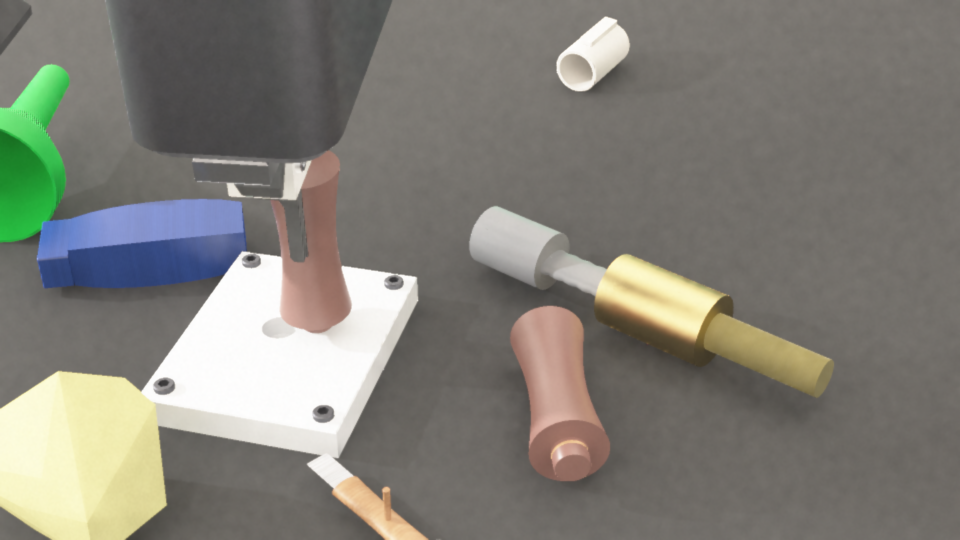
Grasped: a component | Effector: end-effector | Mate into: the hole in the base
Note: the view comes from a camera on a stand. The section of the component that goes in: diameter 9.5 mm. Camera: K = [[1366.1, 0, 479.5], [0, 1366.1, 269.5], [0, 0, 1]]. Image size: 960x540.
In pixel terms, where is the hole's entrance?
[279, 327]
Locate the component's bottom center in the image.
[317, 323]
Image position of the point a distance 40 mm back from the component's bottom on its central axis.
[305, 209]
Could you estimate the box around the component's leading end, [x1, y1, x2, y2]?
[301, 313, 333, 333]
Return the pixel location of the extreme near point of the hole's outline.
[280, 338]
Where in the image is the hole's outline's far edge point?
[278, 316]
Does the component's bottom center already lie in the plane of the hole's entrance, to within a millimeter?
yes
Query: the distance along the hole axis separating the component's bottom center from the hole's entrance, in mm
0.4 mm
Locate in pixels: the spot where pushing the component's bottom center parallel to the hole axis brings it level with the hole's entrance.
[317, 324]
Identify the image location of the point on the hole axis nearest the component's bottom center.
[279, 326]
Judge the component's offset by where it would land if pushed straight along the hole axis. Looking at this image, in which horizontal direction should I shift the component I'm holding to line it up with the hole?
To the left.
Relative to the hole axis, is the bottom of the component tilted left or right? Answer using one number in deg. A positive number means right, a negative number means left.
1
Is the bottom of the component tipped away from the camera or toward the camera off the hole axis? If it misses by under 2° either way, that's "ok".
away
